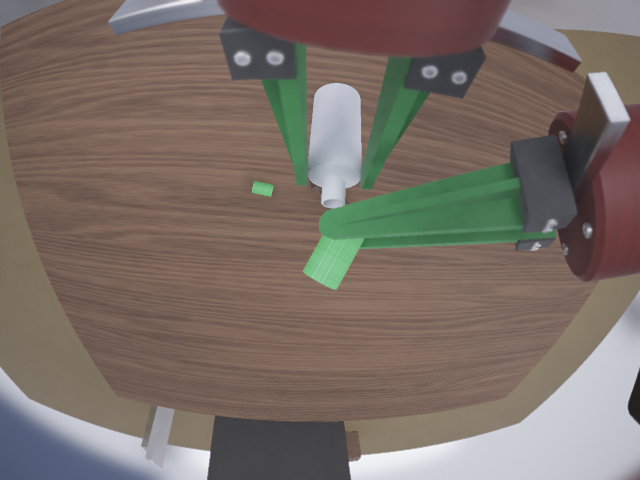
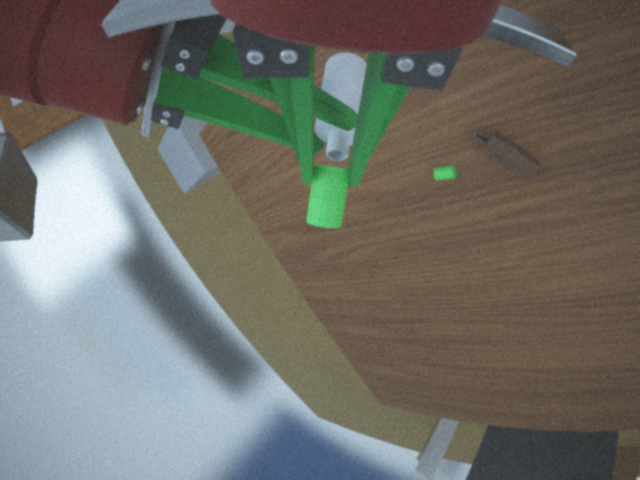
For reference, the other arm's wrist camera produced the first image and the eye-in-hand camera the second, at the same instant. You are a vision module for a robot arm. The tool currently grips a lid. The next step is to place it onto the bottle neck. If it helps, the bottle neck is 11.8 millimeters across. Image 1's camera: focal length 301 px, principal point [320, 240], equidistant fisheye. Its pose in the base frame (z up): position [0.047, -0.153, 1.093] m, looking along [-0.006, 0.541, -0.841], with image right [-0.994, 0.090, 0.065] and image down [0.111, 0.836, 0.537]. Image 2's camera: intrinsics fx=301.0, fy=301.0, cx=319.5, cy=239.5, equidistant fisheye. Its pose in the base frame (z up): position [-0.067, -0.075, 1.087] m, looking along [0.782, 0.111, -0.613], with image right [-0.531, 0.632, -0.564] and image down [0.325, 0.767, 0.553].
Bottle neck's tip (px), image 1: [333, 203]
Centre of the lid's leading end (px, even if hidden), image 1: [349, 225]
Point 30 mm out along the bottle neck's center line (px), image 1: [330, 262]
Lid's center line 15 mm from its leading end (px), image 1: [334, 254]
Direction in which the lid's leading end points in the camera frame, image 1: [0.48, -0.87, 0.03]
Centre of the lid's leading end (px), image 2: [332, 166]
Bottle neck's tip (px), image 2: [337, 155]
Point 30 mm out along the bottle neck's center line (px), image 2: [331, 205]
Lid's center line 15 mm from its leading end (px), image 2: [327, 196]
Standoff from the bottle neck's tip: 13.6 mm
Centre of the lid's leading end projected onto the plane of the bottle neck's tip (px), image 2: [335, 144]
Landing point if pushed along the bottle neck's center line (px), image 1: [350, 198]

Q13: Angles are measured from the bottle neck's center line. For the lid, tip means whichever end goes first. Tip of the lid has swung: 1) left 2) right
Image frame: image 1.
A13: 2

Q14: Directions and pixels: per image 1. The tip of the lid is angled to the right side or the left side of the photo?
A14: It is angled to the right side.

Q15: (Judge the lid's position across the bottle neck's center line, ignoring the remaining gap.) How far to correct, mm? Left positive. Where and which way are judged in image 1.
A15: 8.3 mm

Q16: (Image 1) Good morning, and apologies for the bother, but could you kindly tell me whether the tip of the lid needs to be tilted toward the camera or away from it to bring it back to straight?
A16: Away

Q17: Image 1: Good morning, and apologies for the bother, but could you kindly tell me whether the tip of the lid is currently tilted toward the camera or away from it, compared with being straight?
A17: Toward

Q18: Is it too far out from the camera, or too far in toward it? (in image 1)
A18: Too far in toward the camera, 6.5 mm.

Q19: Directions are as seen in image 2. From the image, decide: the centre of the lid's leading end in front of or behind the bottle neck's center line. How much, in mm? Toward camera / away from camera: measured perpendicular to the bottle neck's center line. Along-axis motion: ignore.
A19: 10.4 mm in front

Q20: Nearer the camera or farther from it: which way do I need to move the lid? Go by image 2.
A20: Farther from it.
